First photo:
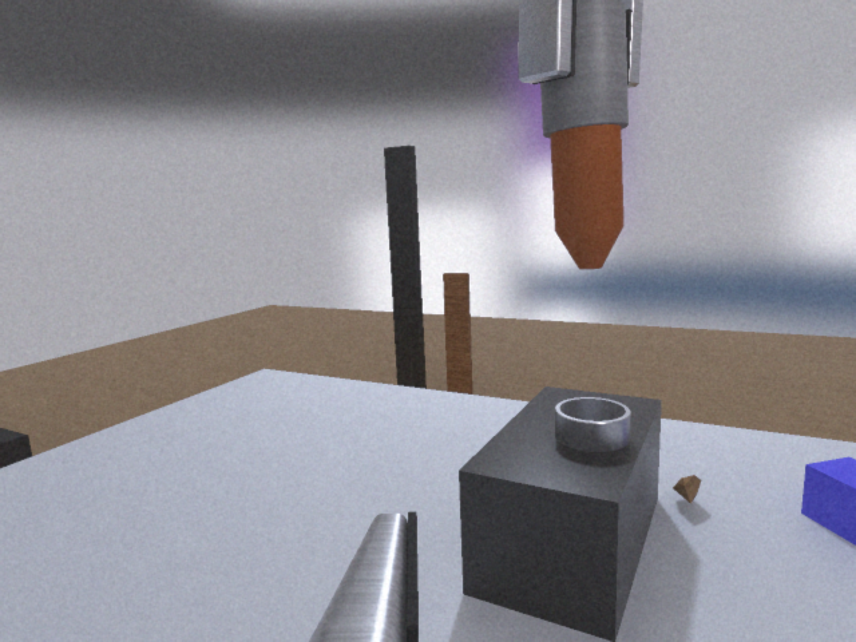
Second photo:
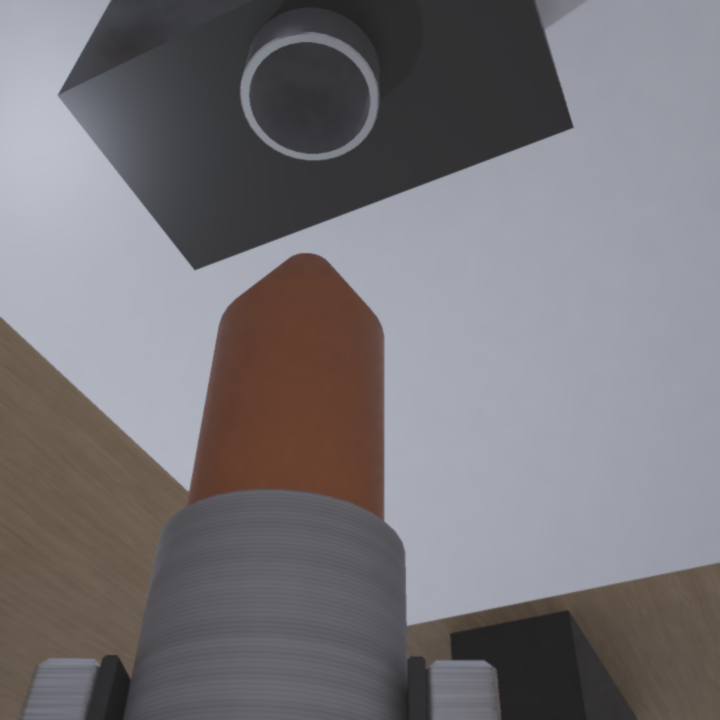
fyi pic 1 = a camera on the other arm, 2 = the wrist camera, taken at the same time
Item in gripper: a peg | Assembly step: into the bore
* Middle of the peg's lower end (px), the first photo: (590, 268)
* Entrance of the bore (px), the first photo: (592, 409)
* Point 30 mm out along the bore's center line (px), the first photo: (593, 346)
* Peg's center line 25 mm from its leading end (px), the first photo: (588, 210)
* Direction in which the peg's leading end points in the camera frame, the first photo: [0.08, 0.98, 0.15]
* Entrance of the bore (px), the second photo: (309, 100)
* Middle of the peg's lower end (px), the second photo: (307, 271)
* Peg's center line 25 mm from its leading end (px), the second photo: (298, 373)
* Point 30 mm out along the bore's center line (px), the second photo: (300, 169)
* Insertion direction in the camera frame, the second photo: [0.02, -0.72, 0.70]
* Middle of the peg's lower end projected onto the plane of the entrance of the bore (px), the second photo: (326, 96)
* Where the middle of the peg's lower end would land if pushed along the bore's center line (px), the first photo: (588, 411)
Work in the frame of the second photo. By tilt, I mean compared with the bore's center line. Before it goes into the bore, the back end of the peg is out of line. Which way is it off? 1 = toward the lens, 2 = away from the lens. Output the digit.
2
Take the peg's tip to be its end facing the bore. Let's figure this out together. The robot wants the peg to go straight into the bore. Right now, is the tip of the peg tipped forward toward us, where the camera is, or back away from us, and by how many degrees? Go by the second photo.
Forward toward us, 3.4 degrees.
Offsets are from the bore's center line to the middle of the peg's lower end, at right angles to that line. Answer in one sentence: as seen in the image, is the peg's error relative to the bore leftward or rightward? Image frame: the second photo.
Its error is rightward.
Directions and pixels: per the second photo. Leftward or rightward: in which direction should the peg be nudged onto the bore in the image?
Leftward
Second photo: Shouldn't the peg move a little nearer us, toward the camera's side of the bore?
No
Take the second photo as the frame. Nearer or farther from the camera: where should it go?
farther
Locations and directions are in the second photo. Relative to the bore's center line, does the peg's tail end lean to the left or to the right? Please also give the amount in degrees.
0.8° right
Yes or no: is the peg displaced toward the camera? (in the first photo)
Yes
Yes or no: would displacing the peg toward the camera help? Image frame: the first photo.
No
